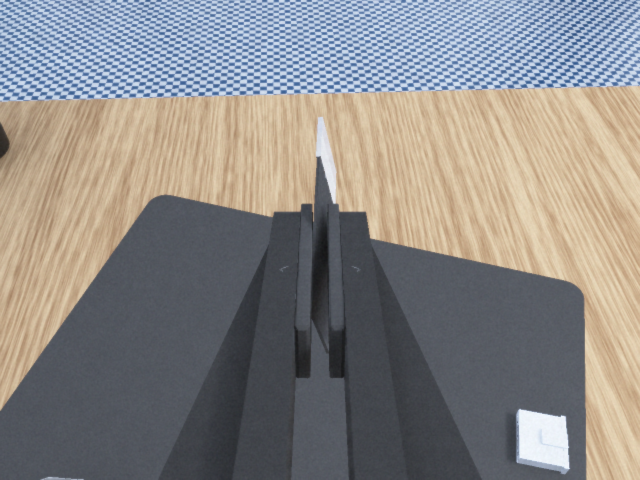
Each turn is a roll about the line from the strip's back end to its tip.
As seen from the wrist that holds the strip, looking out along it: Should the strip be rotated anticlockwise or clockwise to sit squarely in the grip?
clockwise
